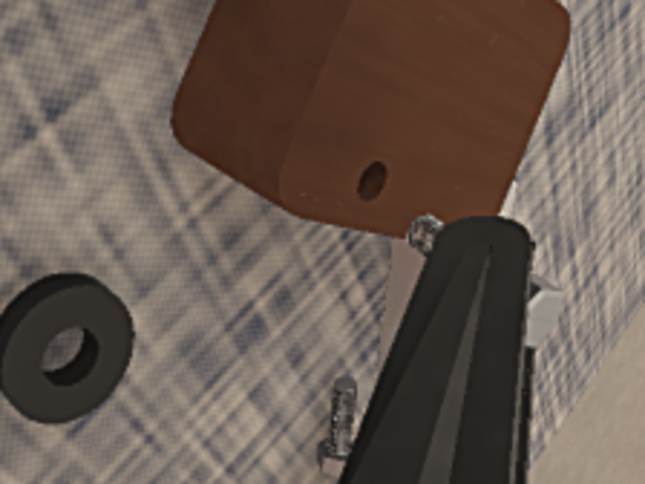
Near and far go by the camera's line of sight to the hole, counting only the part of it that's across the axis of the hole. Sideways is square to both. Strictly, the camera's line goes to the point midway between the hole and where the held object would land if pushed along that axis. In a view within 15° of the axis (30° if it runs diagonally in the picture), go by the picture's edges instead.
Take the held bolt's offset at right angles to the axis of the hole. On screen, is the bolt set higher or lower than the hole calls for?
lower
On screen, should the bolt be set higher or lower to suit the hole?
higher
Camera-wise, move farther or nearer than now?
Farther
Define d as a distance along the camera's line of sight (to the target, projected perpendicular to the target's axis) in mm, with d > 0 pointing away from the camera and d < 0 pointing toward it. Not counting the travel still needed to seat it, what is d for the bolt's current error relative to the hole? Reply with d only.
-3.4
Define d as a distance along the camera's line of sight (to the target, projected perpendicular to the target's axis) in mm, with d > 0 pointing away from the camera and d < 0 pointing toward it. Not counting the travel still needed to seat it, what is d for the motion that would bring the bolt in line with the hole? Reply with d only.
3.4
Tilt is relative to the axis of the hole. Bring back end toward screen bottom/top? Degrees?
Toward screen top, 9°
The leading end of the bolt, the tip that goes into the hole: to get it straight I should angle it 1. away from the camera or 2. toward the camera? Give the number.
2
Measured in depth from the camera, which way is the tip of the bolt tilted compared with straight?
Away from the camera
